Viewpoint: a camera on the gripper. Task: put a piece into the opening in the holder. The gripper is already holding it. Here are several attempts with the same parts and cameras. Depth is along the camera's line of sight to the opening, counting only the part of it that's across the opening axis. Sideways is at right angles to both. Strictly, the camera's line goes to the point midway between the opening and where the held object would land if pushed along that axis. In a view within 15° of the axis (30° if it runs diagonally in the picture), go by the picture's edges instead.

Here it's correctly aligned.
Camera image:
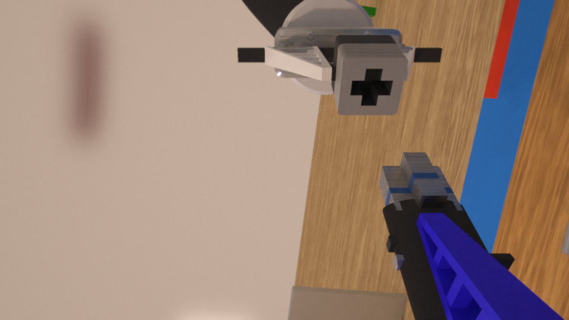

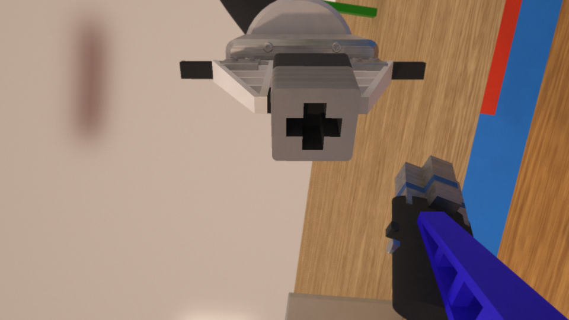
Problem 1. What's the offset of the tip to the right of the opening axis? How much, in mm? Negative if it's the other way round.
+24.5
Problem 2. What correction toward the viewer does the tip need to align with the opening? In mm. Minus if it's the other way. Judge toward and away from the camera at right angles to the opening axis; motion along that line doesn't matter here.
+18.4
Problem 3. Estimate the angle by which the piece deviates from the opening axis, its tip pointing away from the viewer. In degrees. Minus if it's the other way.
+6
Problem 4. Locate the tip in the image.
(426, 178)
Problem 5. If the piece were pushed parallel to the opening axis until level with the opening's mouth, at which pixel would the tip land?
(414, 152)
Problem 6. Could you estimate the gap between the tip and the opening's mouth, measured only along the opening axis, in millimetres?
11.8 mm

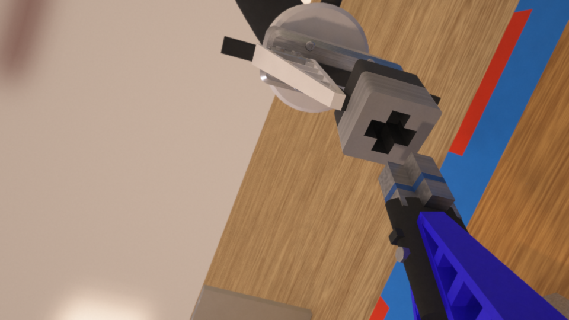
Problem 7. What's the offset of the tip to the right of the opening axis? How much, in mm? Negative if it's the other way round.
-0.1
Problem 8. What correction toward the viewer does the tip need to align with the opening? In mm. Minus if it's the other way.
-0.1
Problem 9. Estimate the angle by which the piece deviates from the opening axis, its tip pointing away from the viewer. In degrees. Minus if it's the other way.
0
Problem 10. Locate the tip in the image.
(407, 174)
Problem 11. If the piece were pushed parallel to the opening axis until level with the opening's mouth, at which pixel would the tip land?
(389, 133)
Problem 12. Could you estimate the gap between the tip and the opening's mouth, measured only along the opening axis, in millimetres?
20.1 mm

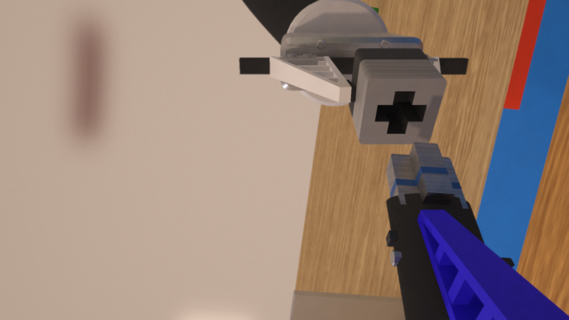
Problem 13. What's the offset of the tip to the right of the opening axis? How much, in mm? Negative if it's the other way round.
-1.8
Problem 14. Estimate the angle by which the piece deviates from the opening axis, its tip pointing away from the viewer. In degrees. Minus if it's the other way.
-4
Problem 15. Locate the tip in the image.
(416, 162)
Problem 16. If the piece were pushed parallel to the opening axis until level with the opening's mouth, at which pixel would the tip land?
(393, 113)
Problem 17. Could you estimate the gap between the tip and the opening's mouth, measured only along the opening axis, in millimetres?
25.2 mm

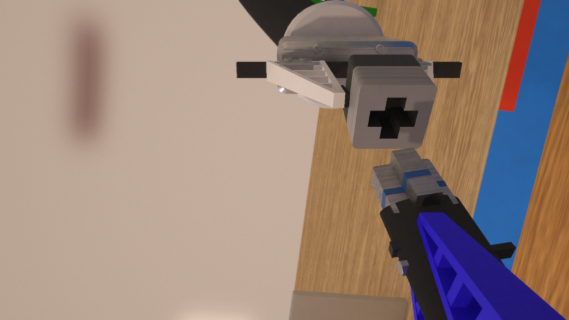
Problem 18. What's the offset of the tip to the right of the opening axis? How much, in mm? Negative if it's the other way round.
-4.0
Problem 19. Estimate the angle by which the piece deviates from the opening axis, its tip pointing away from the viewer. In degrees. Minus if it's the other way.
-5
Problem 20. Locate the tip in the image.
(399, 170)
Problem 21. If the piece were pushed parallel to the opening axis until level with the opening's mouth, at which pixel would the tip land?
(378, 119)
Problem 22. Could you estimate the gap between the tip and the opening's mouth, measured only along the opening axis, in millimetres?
26.0 mm
